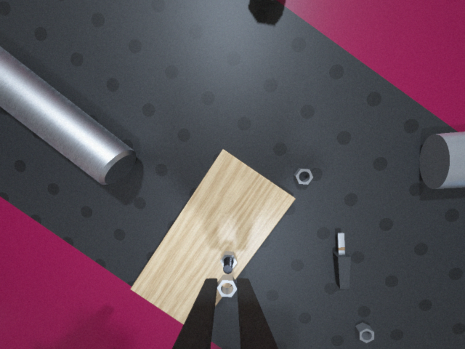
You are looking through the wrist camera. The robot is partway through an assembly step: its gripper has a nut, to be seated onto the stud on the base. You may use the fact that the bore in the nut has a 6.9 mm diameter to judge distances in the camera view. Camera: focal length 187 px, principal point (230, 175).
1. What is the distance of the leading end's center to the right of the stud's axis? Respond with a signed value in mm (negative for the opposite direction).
+1
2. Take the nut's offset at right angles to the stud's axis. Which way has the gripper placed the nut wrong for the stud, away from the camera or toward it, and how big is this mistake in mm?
Away from the camera, 3 mm.
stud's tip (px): (227, 269)
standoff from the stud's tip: 7 mm
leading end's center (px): (227, 282)
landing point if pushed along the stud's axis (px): (227, 274)
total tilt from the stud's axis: 4°
